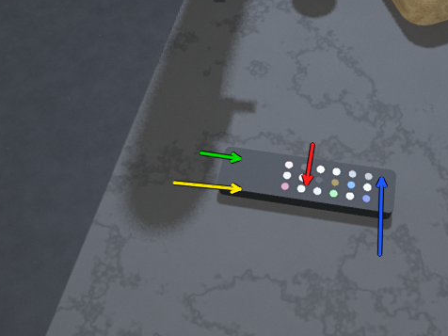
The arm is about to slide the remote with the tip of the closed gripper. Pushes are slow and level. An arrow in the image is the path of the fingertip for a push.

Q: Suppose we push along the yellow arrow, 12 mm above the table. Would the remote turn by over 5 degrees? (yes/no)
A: no
